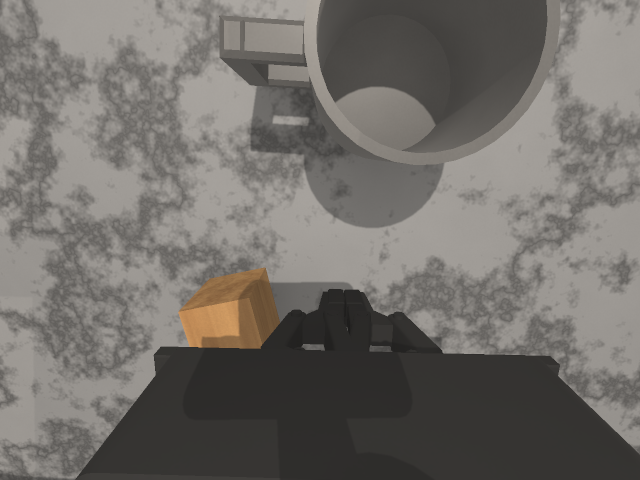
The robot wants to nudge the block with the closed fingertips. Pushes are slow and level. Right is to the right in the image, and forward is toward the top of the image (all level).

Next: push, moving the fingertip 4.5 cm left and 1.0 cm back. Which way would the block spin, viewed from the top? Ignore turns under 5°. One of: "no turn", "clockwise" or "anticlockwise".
no turn
